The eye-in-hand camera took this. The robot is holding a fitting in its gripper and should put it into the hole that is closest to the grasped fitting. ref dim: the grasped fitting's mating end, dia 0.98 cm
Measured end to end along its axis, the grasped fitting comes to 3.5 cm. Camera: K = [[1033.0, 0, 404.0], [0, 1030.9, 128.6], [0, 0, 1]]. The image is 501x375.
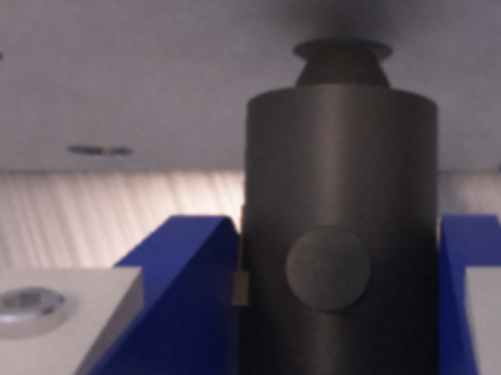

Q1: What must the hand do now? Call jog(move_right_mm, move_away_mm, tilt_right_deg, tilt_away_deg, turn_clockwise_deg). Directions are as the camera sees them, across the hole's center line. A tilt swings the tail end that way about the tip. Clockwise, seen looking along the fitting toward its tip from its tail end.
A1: jog(0.0, 0.0, 0, 0, 0)

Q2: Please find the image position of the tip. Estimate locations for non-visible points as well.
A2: (343, 54)

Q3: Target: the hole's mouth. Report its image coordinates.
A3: (343, 53)

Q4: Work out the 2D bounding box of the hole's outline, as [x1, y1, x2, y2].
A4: [293, 38, 392, 66]

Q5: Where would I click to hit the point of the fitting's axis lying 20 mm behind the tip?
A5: (340, 248)

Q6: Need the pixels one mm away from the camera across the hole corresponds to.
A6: 2.7

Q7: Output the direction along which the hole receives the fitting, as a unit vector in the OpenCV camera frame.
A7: [0.00, -0.98, 0.21]

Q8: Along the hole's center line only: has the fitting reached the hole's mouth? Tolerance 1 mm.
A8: Yes

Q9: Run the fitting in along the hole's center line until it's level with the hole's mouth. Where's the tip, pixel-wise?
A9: (343, 53)

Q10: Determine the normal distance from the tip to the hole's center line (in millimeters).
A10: 0.0
